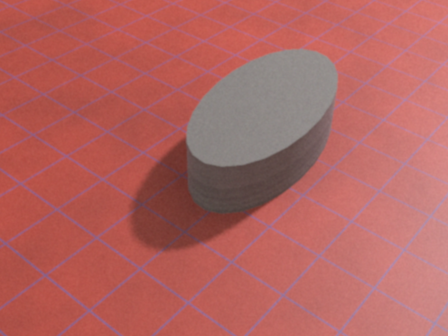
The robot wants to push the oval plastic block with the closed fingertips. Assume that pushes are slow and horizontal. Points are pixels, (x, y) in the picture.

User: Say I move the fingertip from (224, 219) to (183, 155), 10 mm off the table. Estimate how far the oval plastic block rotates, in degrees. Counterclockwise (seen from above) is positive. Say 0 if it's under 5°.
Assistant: -31
